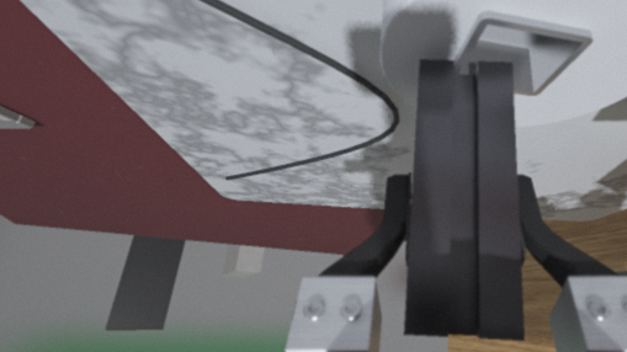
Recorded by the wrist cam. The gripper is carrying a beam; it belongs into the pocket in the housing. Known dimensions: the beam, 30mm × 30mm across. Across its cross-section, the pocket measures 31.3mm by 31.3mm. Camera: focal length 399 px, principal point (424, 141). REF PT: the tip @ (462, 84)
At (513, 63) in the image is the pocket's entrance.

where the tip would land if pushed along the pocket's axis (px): (462, 80)

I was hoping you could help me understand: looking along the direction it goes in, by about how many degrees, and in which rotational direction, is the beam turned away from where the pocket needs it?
15° counterclockwise

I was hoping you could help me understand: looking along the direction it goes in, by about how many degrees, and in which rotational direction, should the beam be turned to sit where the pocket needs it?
15° clockwise
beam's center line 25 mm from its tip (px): (461, 149)
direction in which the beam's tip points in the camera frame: [0.04, -0.93, 0.37]
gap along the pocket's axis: 1 mm

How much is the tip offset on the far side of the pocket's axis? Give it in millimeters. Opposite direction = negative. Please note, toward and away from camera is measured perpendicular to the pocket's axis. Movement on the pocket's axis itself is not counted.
9

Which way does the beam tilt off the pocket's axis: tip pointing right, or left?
right

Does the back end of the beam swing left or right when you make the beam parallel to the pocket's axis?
right
